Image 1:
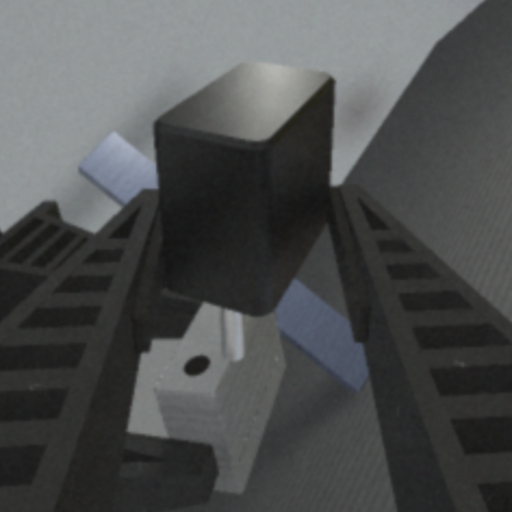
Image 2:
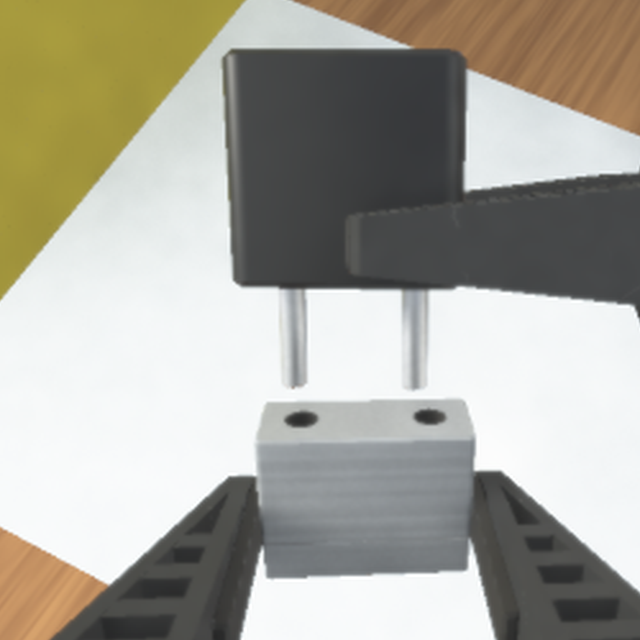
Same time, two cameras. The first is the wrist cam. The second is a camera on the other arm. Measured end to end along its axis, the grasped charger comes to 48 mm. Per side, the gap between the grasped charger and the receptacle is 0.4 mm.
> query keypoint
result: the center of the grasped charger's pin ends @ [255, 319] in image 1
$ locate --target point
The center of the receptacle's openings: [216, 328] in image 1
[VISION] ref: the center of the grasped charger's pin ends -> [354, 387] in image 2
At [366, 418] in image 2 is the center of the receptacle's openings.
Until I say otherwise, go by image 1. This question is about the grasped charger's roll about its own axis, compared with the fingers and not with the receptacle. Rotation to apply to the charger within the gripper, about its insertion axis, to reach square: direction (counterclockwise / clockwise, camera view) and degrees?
counterclockwise, 26°

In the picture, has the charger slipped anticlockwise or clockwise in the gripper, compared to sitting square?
clockwise

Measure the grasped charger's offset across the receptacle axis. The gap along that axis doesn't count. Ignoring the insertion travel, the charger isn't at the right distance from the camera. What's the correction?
Move it farther from the camera.

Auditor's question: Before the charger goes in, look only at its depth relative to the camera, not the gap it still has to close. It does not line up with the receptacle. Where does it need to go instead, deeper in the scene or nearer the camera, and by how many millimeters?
Deeper in the scene, 2 mm

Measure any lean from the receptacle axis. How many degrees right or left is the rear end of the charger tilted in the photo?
9° right.

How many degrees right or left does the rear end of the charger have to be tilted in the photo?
9° left.

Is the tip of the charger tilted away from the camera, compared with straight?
Yes

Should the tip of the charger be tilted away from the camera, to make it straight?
No

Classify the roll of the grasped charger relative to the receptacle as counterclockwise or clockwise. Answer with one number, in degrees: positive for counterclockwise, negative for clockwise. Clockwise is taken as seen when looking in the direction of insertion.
-7
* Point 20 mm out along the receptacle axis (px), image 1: [193, 244]
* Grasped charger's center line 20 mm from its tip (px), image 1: [254, 235]
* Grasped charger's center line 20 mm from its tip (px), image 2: [353, 260]
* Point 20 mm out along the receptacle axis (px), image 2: [365, 289]
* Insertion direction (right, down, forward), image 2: [-0.02, 0.92, 0.40]
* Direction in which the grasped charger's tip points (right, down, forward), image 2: [-0.01, 0.98, 0.22]
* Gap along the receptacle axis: 1 mm
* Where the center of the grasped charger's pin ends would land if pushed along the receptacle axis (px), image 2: [354, 393]
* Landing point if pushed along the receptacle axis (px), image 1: [256, 324]
